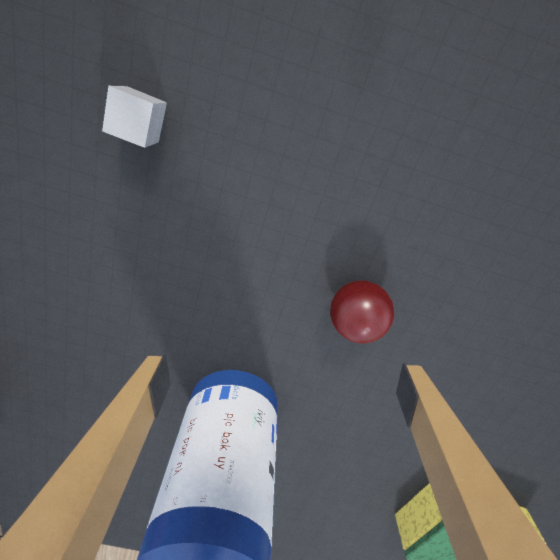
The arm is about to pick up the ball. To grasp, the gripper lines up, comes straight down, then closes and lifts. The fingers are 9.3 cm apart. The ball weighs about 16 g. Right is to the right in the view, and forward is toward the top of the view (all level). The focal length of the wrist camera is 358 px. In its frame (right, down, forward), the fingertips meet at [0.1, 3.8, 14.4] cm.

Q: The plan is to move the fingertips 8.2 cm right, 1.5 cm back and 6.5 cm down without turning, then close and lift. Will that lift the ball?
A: No.
